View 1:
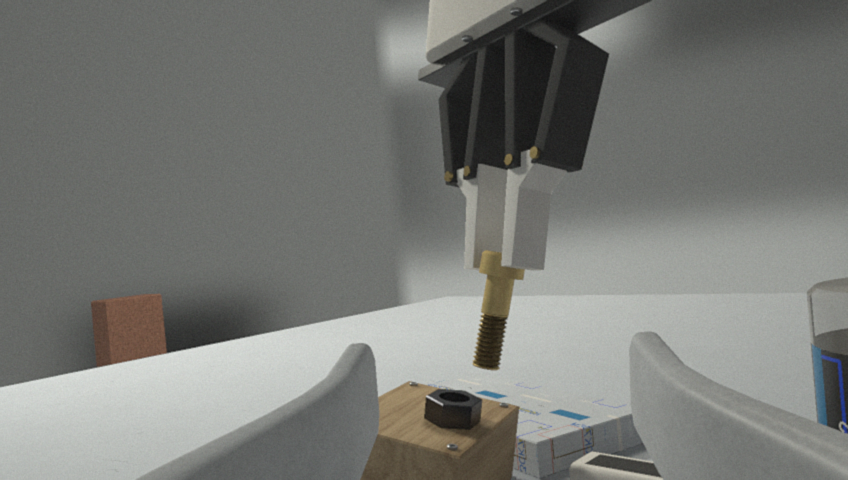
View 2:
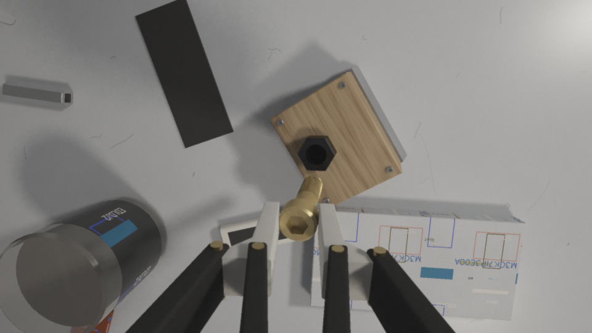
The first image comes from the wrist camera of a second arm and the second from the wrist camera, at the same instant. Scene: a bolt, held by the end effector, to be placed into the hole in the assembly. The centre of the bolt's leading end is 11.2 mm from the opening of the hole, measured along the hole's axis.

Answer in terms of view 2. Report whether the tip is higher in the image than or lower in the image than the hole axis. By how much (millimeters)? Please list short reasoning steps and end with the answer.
Tip at [312, 184], hole at [315, 154]
Gap along the axis ≈ 11.2 mm
Pushed straight in, it lands at [316, 179]
Its miss has a component of 24.2 px toward the bottom of the picture
Scale that way ≈ 1.6 px/mm
Offset = 24.2 / 1.6 = 15.1 mm
So: Lower, 15.1 mm

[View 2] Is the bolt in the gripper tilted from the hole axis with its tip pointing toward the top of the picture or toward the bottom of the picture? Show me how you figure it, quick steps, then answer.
Tip at [312, 184]
30 mm back along its center line: [303, 207]
If it were straight, that would be at [302, 201]
The difference has a component of 5.9 px toward the bottom of the picture
At about 1.86 px/mm, that's 5.9 / 1.86 = 3.2 mm
Its tail end leans asin(3.2 / 30) = 6° that way, so its tip points toward the top of the picture
So: Up

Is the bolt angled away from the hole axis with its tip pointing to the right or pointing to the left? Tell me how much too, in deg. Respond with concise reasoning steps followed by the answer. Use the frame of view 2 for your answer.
Tip at [312, 184]
30 mm back along its center line: [303, 207]
If it were straight, that would be at [302, 201]
The difference has a component of 1.2 px to the right
At about 1.95 px/mm, that's 1.2 / 1.95 = 0.6 mm
Its tail end leans asin(0.6 / 30) = 1° that way, so its tip points to the left
So: Left, 1°

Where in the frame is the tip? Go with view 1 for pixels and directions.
[485, 367]

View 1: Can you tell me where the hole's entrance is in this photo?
[454, 397]

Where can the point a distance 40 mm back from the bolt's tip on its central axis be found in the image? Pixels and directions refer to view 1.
[501, 272]

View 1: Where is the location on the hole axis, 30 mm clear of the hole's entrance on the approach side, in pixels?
[461, 324]

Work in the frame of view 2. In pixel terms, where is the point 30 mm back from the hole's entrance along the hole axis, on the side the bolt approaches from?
[306, 167]

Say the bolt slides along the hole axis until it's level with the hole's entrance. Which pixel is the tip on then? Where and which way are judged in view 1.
[483, 393]
